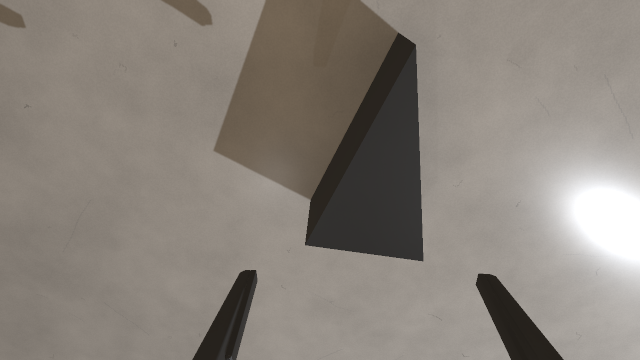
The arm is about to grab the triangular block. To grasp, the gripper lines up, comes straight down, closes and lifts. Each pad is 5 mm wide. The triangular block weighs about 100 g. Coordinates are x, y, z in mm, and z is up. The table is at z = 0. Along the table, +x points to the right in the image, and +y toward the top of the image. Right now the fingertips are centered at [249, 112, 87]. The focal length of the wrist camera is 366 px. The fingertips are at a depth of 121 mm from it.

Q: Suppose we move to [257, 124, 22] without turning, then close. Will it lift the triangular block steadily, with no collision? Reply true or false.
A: true
